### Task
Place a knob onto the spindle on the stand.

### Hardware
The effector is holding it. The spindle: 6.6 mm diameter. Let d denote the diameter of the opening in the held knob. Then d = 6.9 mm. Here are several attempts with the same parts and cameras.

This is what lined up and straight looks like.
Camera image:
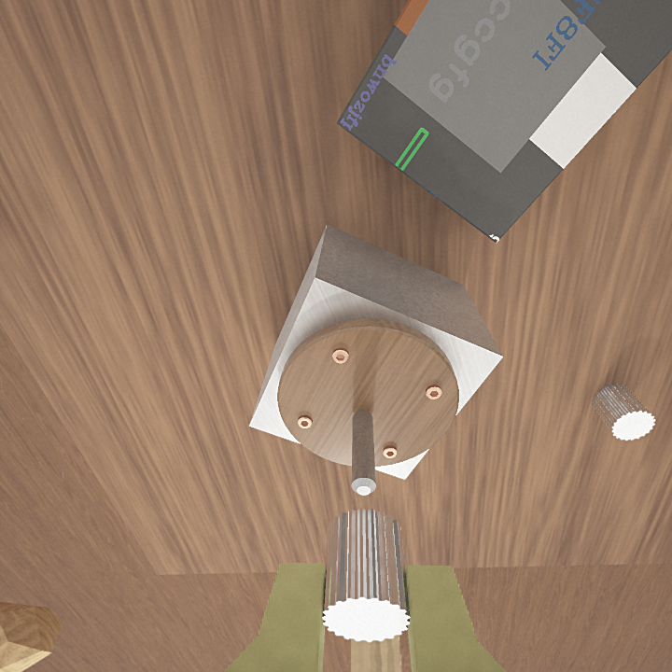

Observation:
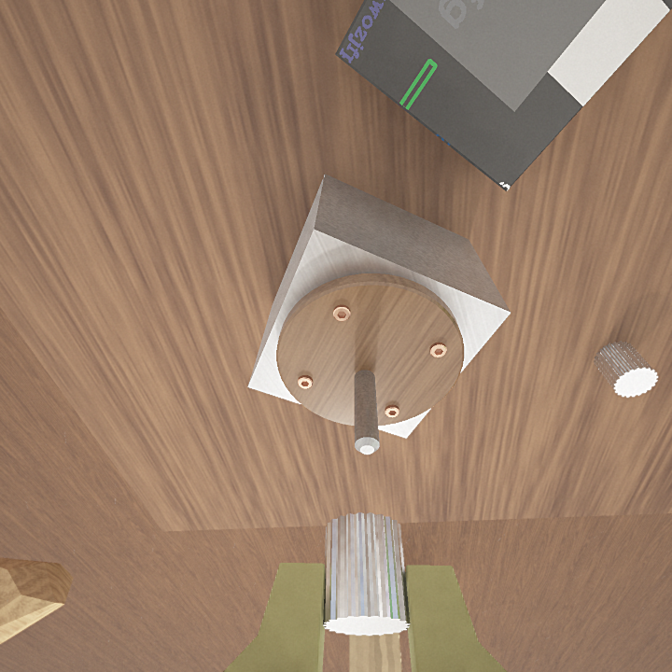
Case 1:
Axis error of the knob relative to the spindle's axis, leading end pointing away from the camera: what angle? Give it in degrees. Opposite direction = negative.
-8
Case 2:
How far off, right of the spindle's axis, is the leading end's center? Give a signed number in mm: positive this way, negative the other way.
-1.6
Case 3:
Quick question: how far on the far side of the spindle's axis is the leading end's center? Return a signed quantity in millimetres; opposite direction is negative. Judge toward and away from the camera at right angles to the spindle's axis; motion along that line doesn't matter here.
7.0
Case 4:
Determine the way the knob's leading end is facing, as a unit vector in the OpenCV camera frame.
[0.01, -0.70, 0.72]

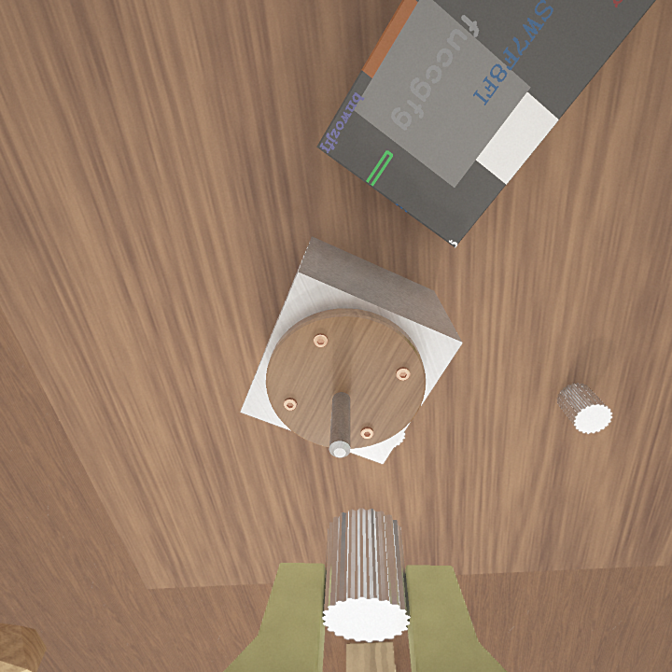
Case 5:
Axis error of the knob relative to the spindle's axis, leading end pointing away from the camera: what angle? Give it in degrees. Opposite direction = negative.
-5
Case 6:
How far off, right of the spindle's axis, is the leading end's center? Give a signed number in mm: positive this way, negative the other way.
6.6
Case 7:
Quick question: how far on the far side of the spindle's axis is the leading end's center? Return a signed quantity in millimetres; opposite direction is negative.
-0.7
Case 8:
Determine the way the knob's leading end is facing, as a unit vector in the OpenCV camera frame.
[0.05, -0.52, 0.85]

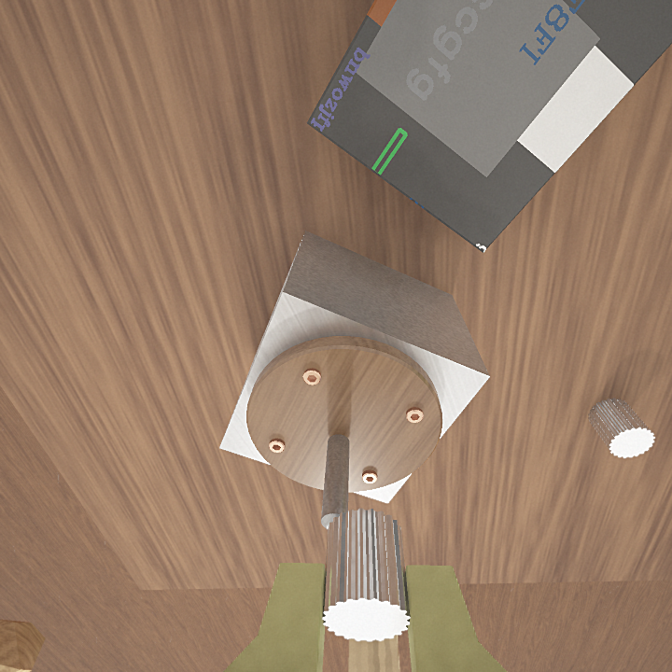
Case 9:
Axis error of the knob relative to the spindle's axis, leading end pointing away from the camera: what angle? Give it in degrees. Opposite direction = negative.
-1
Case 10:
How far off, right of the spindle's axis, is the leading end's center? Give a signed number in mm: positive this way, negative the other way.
7.4
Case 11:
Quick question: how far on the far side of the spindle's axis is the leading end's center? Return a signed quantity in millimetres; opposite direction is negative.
0.6
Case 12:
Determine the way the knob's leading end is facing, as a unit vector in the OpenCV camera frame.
[0.04, -0.53, 0.85]

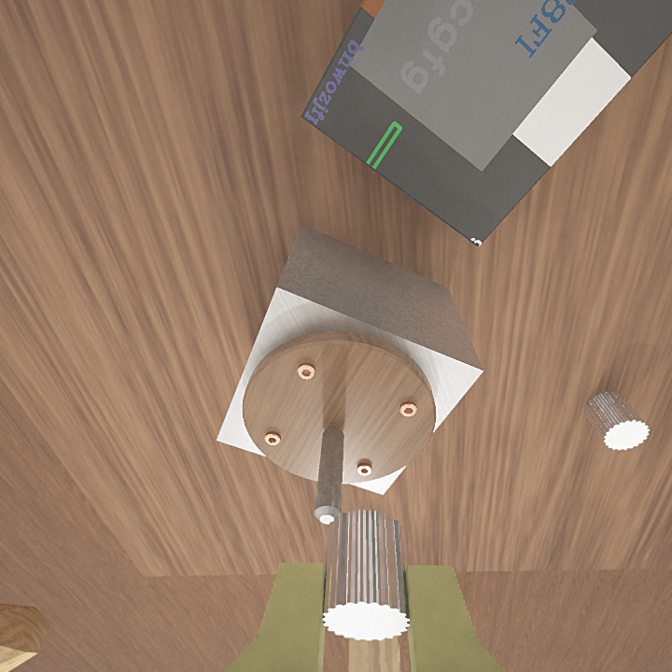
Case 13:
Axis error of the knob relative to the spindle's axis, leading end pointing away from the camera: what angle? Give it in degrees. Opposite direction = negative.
-2
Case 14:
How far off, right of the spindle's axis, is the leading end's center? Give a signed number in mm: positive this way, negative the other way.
9.3
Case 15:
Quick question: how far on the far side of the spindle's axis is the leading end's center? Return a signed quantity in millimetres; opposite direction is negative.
-0.1
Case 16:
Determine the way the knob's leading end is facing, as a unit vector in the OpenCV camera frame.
[0.05, -0.56, 0.82]

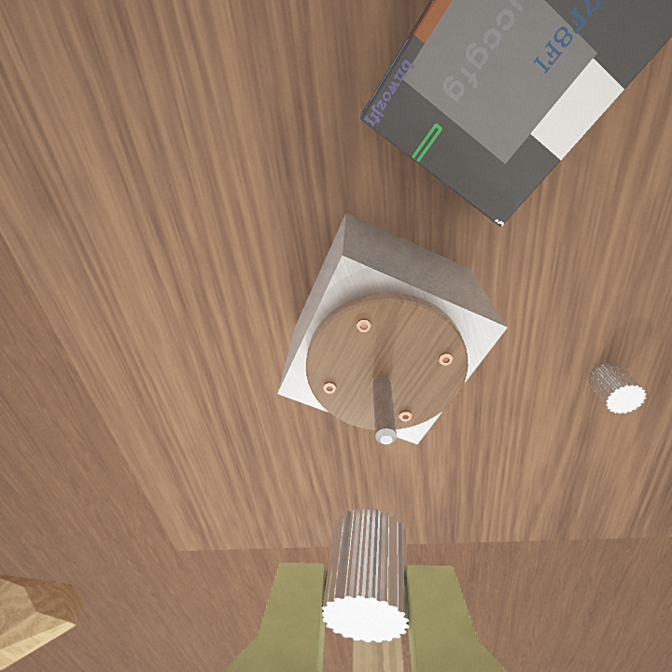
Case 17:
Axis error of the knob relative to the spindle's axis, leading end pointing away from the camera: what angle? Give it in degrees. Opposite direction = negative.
1
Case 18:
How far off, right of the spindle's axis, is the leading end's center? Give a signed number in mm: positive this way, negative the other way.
-6.0
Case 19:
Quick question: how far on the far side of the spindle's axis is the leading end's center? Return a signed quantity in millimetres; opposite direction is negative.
-0.7
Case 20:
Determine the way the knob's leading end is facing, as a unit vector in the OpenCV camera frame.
[0.12, -0.51, 0.85]

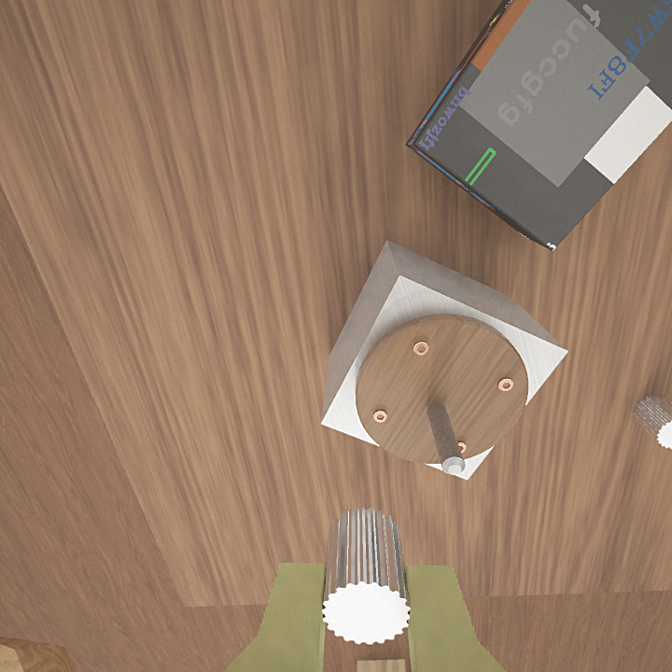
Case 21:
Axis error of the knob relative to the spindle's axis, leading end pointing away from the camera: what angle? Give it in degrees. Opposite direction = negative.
4
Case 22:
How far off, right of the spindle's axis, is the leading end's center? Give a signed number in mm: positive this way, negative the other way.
-26.1
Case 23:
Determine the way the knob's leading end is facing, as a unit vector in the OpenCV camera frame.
[0.05, -0.35, 0.93]

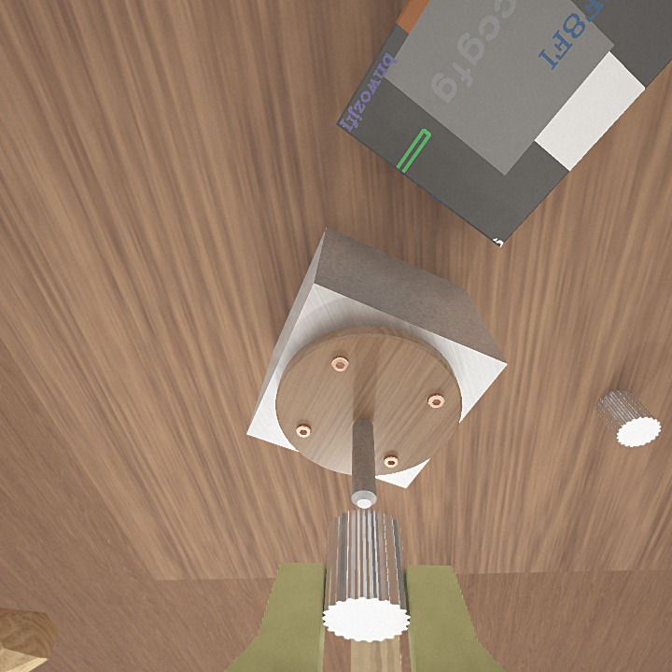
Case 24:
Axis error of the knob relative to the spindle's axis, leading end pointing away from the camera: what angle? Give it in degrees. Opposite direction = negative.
0
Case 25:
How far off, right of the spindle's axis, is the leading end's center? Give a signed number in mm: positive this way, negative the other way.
-0.1
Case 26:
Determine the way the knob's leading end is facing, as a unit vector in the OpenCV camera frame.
[0.04, -0.52, 0.85]
